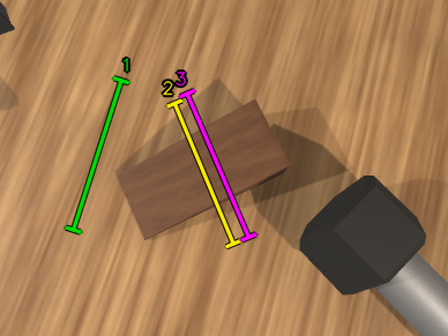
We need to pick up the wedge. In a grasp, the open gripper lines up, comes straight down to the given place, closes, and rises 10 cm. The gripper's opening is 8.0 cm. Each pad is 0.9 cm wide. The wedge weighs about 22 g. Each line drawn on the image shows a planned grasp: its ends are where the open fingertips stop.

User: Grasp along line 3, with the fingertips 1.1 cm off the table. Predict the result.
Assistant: It's held firmly, and lifts cleanly.
